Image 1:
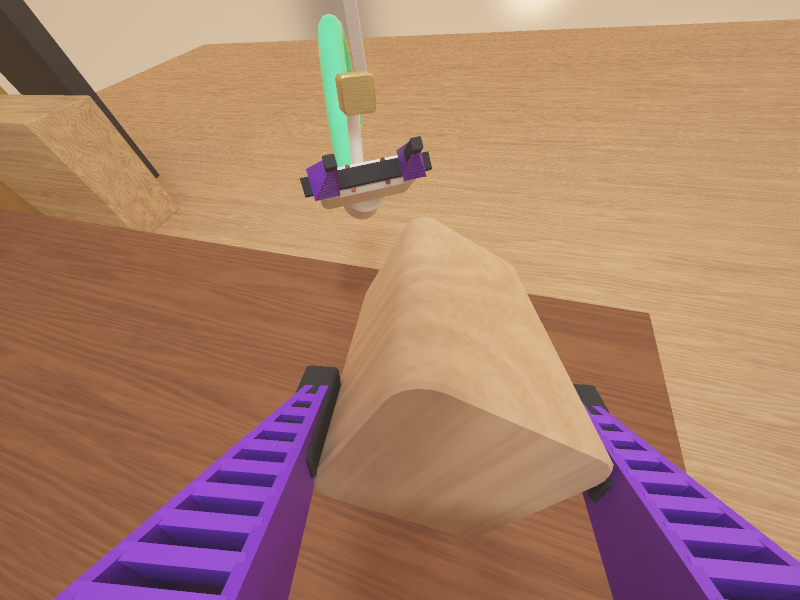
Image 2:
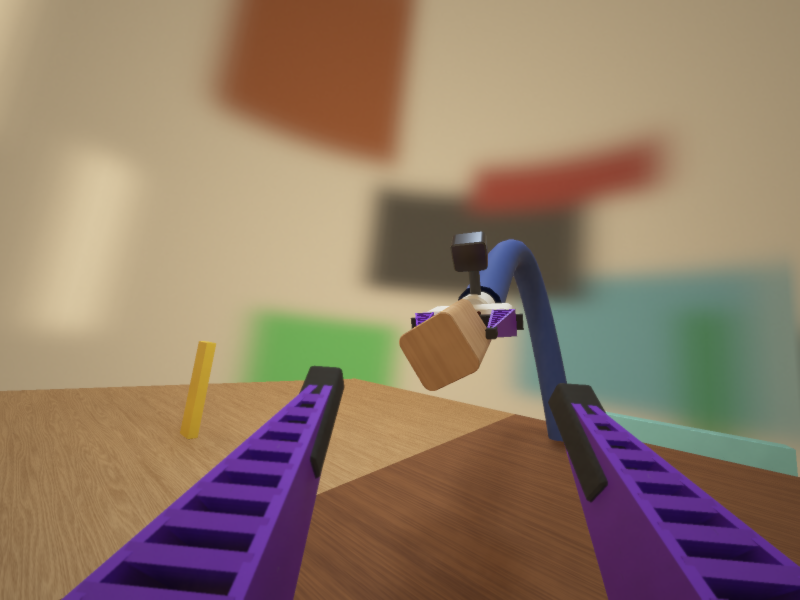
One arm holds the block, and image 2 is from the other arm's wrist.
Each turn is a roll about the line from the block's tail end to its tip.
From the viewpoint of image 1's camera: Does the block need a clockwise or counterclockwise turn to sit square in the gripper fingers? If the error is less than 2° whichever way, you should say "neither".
Counterclockwise
